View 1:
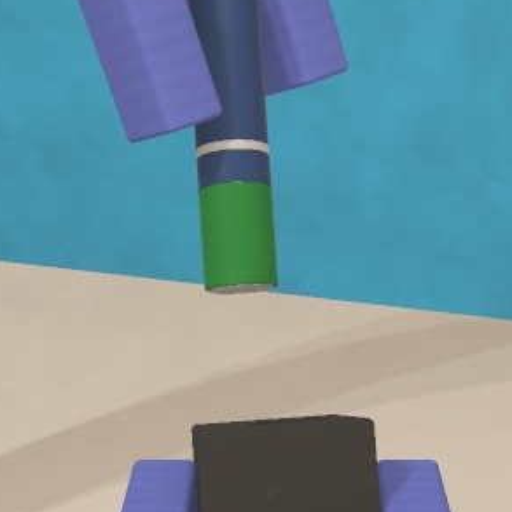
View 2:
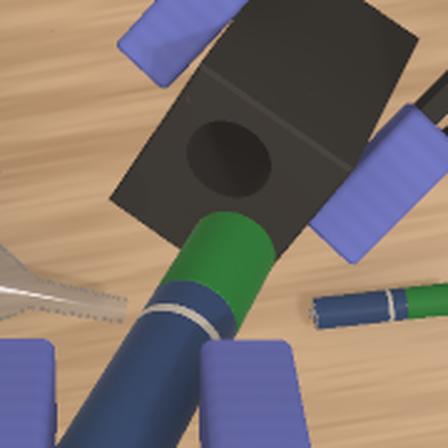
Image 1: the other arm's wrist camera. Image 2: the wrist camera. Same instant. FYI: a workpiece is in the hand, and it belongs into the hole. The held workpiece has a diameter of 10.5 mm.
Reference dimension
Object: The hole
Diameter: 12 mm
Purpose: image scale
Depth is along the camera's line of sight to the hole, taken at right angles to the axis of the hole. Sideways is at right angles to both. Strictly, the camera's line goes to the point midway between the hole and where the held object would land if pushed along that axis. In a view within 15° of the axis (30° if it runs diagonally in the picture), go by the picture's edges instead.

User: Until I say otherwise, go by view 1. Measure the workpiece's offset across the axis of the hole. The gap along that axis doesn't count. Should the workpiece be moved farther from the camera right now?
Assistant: Yes
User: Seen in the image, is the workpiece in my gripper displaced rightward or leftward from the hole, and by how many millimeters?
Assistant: Leftward, 6 mm
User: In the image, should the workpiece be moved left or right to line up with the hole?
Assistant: Right
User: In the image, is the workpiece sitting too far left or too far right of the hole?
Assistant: Left
